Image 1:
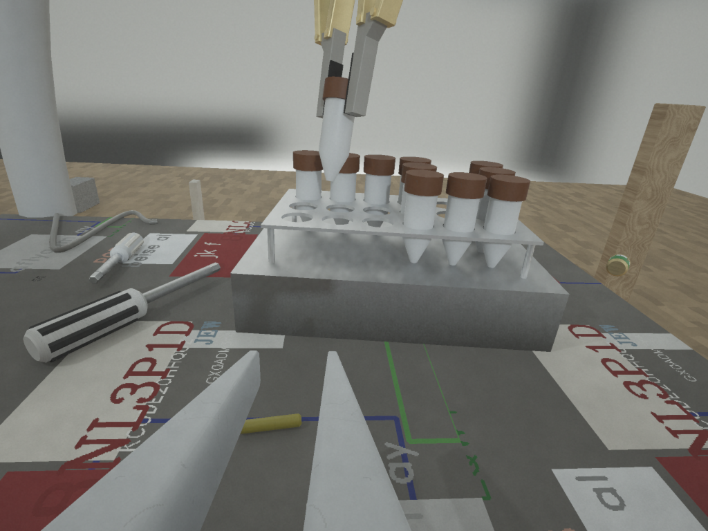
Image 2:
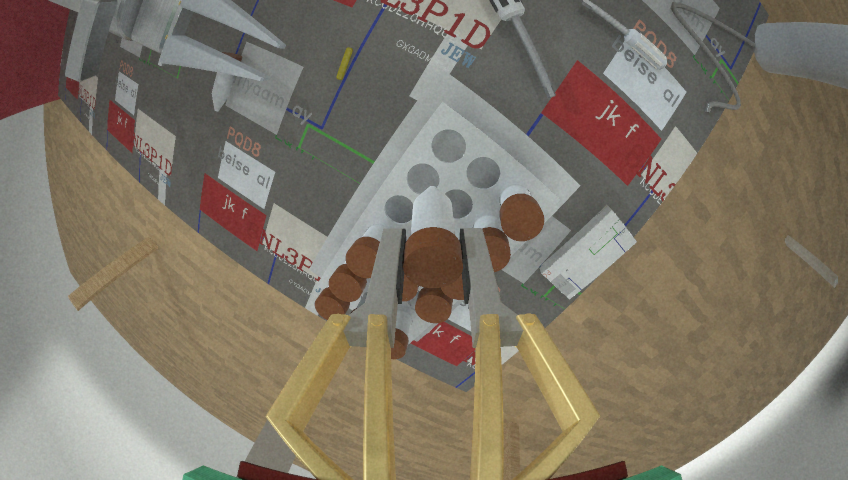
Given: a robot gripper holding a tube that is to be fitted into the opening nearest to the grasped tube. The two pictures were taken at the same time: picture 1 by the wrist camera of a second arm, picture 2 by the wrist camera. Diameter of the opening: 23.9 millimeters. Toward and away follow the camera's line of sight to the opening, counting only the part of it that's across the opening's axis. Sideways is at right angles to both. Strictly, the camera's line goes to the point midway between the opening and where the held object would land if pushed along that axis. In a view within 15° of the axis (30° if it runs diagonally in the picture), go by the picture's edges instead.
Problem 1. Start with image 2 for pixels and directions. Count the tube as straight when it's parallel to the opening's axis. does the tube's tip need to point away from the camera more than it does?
yes
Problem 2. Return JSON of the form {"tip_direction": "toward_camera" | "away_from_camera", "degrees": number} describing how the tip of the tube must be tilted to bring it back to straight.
{"tip_direction": "away_from_camera", "degrees": 8.1}
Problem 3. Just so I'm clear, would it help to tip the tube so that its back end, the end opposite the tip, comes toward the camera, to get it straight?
Yes
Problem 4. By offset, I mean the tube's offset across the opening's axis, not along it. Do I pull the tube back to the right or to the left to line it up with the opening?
left
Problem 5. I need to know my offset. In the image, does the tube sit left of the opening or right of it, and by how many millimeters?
Right of it, 8.8 mm
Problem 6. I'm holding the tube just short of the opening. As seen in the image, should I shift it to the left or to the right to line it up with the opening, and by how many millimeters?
To the left, 8.8 mm
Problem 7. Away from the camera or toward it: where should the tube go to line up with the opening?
Away from it
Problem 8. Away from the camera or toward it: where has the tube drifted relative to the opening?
Toward it
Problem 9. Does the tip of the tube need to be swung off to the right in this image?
Yes.
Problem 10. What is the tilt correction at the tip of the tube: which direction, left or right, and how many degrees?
Right, 13.0°
